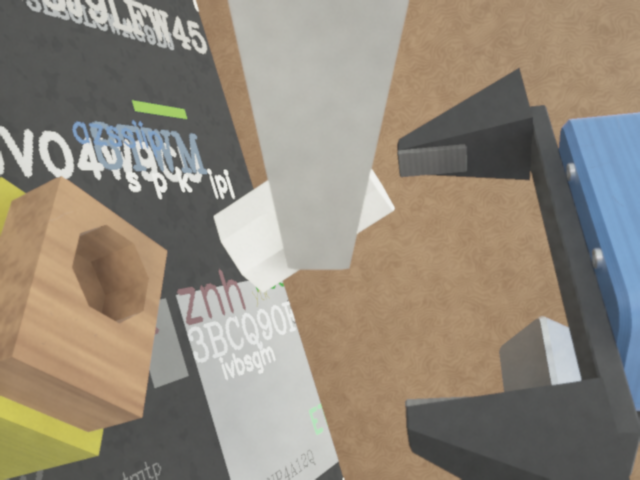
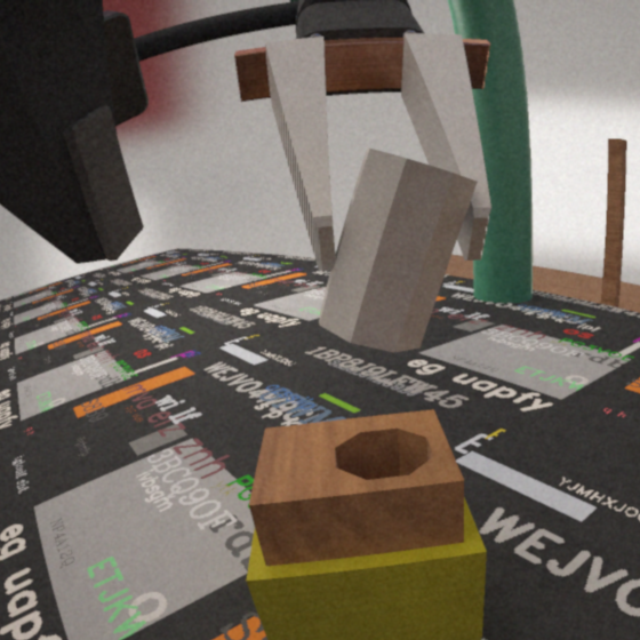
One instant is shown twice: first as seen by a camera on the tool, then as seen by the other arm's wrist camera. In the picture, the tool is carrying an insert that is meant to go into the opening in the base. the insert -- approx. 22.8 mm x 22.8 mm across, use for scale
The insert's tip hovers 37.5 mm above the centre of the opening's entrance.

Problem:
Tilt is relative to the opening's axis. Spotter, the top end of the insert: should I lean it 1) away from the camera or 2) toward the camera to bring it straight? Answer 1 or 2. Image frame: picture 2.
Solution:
1
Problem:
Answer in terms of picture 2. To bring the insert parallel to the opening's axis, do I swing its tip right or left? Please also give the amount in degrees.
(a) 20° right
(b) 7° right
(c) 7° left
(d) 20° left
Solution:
a
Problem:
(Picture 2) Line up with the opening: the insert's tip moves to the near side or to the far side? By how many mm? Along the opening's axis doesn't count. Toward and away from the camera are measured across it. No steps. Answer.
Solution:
Far side, 9.3 mm
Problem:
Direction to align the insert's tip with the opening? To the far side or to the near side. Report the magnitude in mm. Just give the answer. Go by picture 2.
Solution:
Far side, 9.3 mm
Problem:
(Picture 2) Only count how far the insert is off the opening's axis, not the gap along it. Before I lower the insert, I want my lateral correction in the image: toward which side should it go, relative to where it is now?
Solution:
The right.
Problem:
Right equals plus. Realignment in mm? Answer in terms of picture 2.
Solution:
1.0 mm
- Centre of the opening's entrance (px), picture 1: (112, 273)
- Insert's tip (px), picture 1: (242, 252)
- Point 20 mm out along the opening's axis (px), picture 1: (168, 250)
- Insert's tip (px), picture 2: (368, 328)
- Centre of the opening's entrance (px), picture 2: (382, 451)
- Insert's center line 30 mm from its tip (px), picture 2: (408, 201)
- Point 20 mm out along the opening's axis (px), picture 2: (377, 384)
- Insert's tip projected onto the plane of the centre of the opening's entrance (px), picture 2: (380, 470)
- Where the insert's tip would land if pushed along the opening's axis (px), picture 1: (136, 292)
